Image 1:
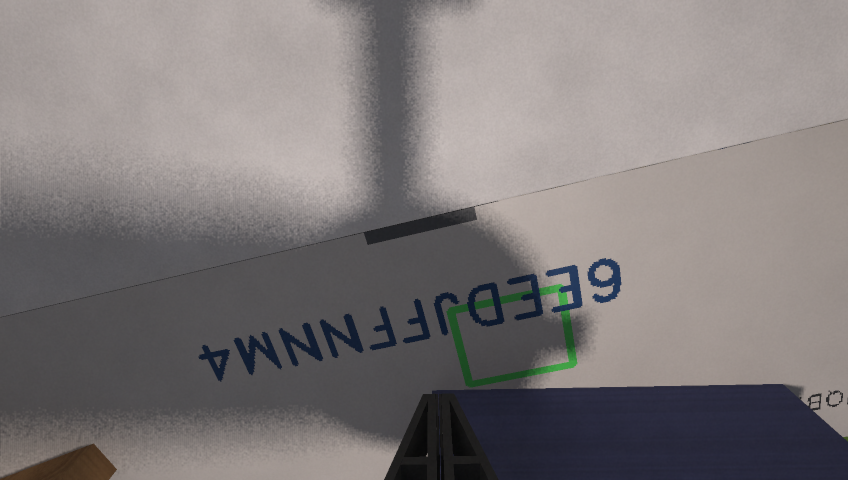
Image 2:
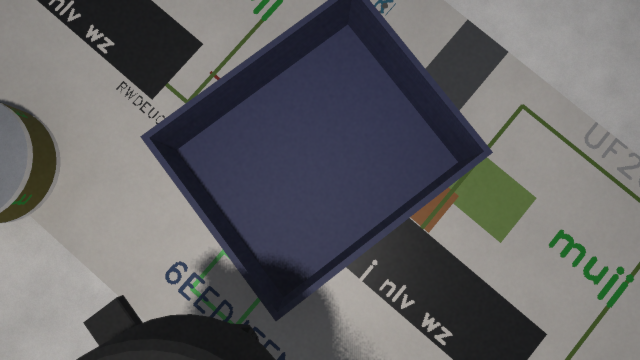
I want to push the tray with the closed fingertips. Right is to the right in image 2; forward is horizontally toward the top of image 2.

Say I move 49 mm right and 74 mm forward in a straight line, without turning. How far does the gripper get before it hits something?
About 16 mm
